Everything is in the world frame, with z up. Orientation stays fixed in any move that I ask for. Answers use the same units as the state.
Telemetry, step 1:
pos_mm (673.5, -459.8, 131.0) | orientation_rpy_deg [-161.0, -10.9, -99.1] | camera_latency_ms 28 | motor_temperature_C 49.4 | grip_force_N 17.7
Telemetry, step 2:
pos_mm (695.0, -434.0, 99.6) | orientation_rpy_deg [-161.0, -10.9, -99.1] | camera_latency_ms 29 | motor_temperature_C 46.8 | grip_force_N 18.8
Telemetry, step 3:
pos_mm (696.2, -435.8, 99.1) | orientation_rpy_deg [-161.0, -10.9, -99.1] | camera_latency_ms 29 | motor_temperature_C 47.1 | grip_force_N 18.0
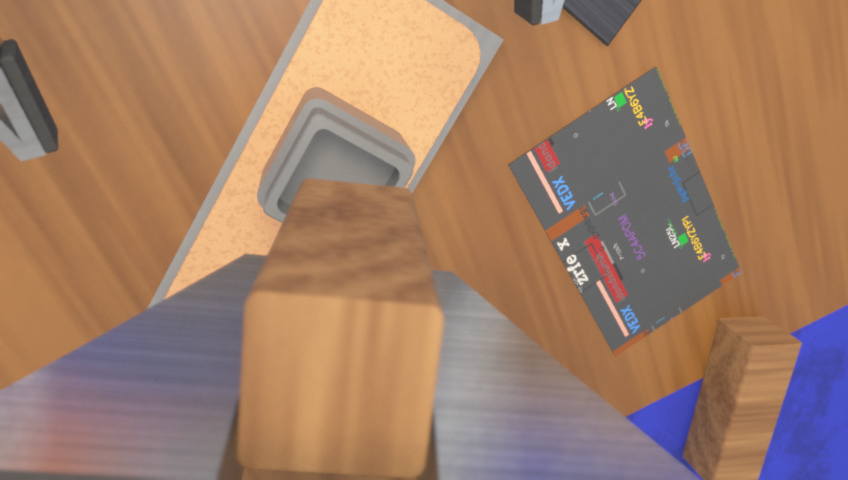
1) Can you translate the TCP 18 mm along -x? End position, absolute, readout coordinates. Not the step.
(678.2, -435.8, 99.1)
